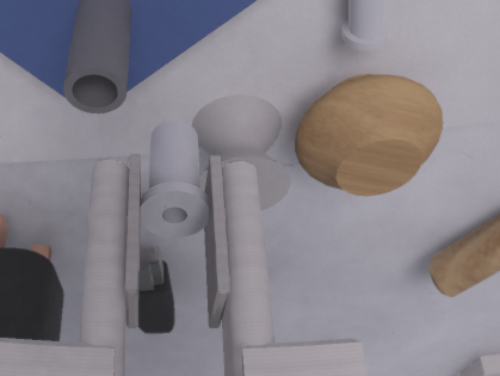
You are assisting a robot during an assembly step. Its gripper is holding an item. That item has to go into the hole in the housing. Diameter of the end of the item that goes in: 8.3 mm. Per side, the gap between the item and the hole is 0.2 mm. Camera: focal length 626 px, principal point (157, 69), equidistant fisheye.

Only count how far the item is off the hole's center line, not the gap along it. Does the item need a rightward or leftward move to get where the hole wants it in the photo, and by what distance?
Leftward, 15 mm
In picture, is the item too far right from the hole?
Yes
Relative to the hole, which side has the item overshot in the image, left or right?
Right
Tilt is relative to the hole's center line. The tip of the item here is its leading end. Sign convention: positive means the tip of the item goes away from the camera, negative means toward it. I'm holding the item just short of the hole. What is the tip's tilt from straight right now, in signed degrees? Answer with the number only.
6
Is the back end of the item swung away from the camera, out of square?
No
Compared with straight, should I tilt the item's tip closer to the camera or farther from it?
Closer to the camera.
